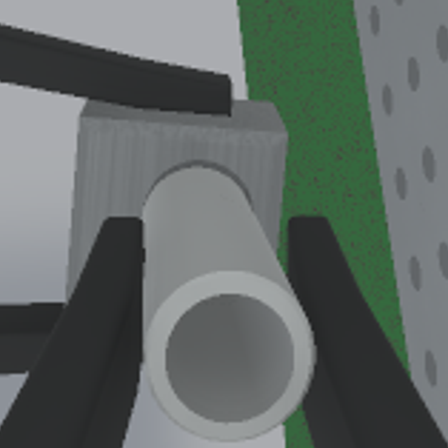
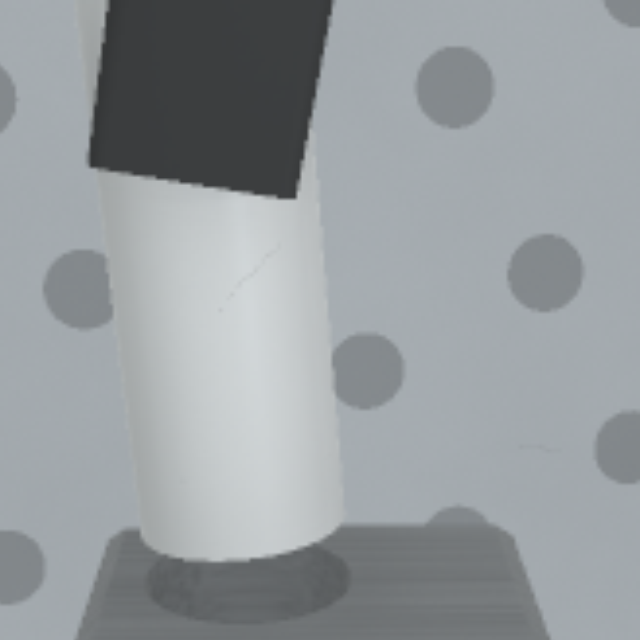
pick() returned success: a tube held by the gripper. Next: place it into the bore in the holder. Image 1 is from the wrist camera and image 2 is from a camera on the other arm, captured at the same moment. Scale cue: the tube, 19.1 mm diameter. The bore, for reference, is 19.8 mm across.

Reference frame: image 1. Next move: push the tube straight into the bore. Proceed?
Not yet. Swing the tube's back end 3 degrees to the left and 4 degrees away from the viewer, pivoting on its tip. Then push it straight in.
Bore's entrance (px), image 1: [198, 214]
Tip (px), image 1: [196, 222]
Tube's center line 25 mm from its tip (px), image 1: [206, 260]
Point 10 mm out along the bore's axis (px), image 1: [199, 231]
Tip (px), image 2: [243, 522]
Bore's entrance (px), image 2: [248, 577]
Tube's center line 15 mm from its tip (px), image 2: [226, 367]
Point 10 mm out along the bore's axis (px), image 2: [245, 479]
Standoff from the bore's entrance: 5.9 mm
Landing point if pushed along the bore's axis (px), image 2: [244, 579]
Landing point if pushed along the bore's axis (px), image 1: [196, 212]
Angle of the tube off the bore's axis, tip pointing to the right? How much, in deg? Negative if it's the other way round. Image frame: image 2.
4
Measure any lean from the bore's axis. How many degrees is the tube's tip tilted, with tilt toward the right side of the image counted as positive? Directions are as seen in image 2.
4°
